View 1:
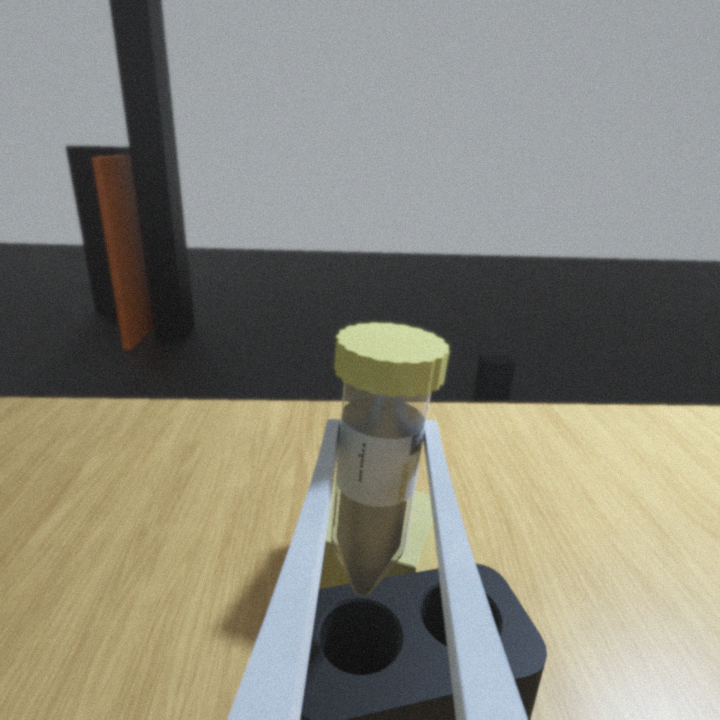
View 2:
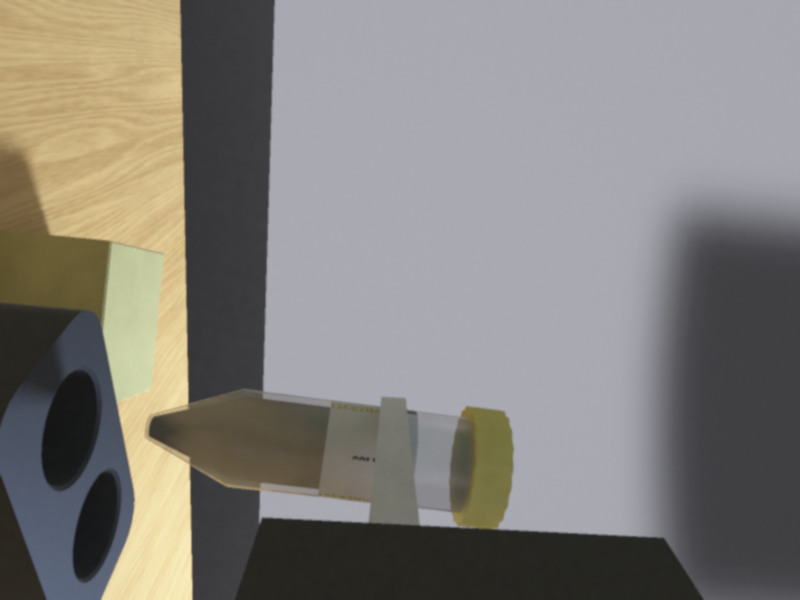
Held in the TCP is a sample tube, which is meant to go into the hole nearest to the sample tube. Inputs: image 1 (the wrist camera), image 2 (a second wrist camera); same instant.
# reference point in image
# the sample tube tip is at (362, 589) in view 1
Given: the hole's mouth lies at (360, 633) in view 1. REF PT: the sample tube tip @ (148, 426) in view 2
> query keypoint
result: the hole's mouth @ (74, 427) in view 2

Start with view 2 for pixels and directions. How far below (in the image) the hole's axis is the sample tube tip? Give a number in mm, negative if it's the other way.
-1.7
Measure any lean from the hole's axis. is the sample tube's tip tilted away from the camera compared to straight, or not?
no
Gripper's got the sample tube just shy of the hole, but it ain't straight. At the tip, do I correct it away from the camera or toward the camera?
Away
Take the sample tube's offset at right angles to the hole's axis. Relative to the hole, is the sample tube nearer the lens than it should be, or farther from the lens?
Farther
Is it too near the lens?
No
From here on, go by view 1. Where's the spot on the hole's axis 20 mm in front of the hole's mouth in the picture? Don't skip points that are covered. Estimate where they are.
(362, 589)
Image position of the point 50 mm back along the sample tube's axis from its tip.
(378, 461)
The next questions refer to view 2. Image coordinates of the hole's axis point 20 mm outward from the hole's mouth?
(159, 434)
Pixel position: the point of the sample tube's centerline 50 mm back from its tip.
(351, 450)
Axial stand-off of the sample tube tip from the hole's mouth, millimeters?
16.2 mm
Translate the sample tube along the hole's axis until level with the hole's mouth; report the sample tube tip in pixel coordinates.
(81, 420)
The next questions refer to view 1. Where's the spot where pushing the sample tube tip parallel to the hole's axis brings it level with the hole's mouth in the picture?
(360, 624)
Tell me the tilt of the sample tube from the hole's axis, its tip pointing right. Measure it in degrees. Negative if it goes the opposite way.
-3
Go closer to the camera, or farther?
Closer.
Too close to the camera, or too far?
Too far.
